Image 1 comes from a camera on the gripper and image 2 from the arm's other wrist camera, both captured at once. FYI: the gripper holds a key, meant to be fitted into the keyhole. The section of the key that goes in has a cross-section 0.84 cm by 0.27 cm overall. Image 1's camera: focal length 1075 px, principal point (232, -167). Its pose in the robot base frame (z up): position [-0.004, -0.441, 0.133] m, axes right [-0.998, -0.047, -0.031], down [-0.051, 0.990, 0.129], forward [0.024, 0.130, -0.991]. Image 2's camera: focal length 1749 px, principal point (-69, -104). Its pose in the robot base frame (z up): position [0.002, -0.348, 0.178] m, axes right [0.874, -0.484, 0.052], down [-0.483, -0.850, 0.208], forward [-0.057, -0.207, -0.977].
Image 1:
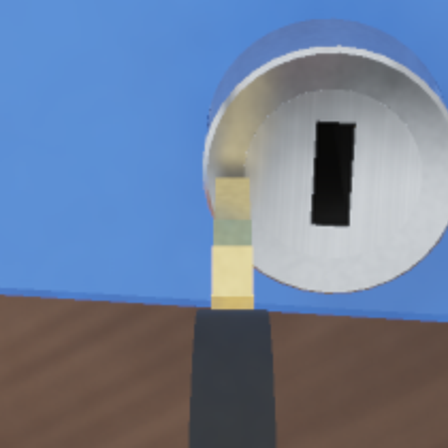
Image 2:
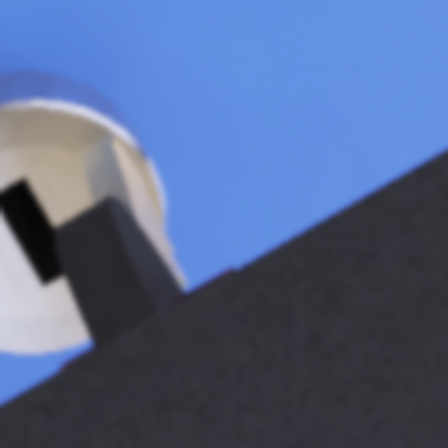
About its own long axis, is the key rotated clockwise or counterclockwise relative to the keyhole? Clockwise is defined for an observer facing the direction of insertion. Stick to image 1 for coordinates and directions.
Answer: Counterclockwise
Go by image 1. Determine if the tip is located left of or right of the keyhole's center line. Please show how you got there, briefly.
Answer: Tip at (232, 192), keyhole at (332, 174)
Gap along the axis ≈ 1.4 mm
Pushed straight in, it lands at (233, 185)
Its miss has a component of 100.2 px left
Scale that way ≈ 12.26 px/mm
Offset = 100.2 / 12.26 = 8.2 mm
Answer: Left
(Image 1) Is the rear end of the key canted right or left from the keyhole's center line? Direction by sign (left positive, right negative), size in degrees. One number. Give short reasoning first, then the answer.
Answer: Tip at (232, 192)
20 mm back along its center line: (232, 355)
If it were straight, that would be at (222, 341)
The difference has a component of 9.2 px right
At about 16.07 px/mm, that's 9.2 / 16.07 = 0.6 mm
Its rear end leans asin(0.6 / 20) = 2° that way, so its tip points left
Answer: -2
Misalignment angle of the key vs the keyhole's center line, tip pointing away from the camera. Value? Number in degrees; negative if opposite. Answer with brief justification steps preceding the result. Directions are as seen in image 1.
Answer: Tip at (232, 192)
20 mm back along its center line: (232, 355)
If it were straight, that would be at (222, 341)
The difference has a component of 14.9 px away from the camera
At about 14.97 px/mm, that's 14.9 / 14.97 = 1.0 mm
Its rear end leans asin(1.0 / 20) = 3° that way, so its tip points toward the camera
Answer: -3
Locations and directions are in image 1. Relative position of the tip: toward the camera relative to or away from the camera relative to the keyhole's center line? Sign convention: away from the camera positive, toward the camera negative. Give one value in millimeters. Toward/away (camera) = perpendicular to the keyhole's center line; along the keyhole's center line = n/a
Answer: 0.7
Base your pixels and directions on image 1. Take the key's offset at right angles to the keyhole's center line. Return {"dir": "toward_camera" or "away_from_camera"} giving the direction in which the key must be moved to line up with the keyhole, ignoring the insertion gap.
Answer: {"dir": "toward_camera"}
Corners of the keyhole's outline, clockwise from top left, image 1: (316, 120), (356, 122), (349, 227), (310, 224)
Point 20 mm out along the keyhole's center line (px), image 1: (352, 314)
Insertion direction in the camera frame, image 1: [0.03, -0.13, 0.99]
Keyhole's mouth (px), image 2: (34, 232)
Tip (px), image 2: (119, 174)
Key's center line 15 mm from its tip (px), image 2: (142, 248)
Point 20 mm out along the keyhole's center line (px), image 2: (66, 350)
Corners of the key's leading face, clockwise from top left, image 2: (95, 169), (125, 152), (142, 179), (112, 196)
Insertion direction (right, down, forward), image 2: [-0.05, -0.21, 0.98]
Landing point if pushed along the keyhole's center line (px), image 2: (116, 168)
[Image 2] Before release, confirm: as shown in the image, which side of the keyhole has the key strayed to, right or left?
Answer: Right
